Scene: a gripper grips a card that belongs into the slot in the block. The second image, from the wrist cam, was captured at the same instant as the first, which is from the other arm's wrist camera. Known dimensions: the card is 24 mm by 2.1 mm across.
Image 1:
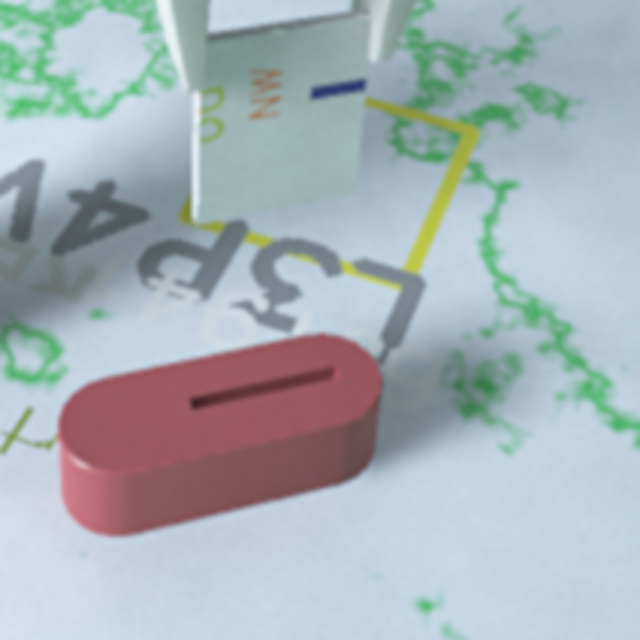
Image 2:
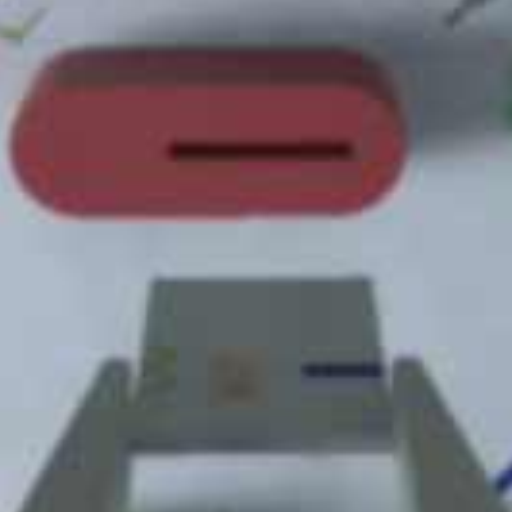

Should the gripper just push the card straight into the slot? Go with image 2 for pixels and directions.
Yes. It's lined up and straight, so guide it straight in.
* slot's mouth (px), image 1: (265, 387)
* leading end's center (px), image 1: (275, 205)
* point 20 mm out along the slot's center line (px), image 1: (270, 297)
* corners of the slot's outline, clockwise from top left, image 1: (188, 398), (335, 365), (340, 377), (192, 410)
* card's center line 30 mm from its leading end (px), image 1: (284, 36)
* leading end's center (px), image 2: (261, 284)
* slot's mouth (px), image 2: (260, 150)
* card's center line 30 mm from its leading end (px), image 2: (262, 434)
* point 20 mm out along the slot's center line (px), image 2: (261, 214)
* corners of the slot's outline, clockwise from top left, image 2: (167, 142), (354, 141), (354, 159), (167, 159)
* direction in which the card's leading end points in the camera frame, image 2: [-0.01, -0.47, 0.88]
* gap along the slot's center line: 38.4 mm
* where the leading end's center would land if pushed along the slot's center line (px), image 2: (260, 149)
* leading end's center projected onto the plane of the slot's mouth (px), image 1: (264, 387)
